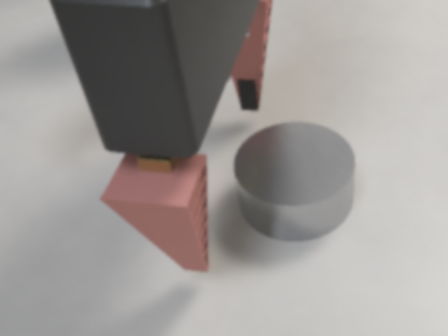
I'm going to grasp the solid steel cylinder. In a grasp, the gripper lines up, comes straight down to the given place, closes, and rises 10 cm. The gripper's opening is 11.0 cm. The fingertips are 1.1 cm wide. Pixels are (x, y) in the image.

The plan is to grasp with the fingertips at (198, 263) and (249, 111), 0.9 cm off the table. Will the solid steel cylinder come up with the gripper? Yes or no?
No
